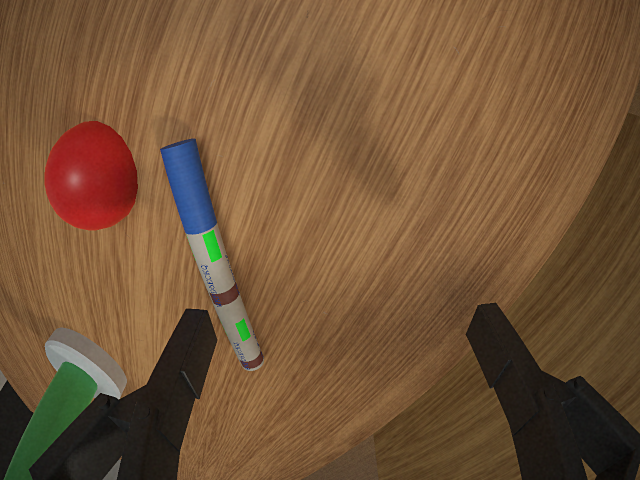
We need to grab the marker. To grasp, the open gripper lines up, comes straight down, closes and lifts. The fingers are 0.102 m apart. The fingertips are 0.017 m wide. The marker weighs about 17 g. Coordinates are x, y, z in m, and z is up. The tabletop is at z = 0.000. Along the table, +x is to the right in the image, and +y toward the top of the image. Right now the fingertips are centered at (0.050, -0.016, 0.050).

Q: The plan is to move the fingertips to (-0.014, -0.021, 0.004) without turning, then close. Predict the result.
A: It's held firmly, and lifts cleanly.

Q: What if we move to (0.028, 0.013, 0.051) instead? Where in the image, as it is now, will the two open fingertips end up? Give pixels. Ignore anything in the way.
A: (139, 263) and (438, 263)
